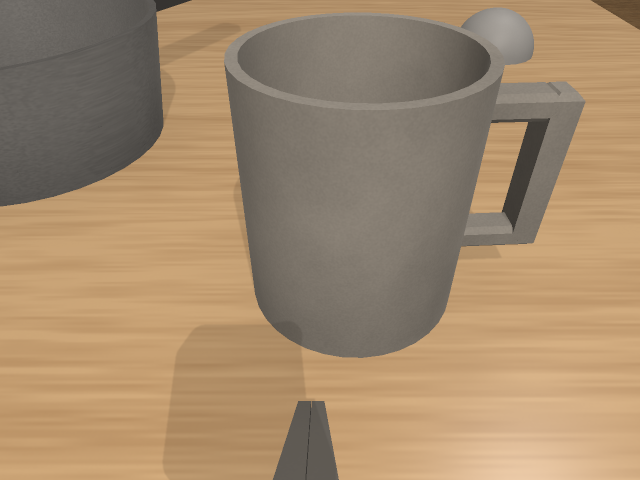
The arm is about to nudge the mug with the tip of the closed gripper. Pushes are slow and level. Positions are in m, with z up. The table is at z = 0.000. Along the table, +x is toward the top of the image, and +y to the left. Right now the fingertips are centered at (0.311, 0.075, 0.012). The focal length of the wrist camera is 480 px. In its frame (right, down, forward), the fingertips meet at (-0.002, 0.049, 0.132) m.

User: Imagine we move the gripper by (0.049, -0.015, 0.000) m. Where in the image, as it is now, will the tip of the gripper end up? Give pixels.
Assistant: (354, 287)

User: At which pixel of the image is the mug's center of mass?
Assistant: (372, 199)

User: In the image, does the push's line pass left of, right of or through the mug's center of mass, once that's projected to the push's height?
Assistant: Through it

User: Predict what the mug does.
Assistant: It slides along with almost no turn.
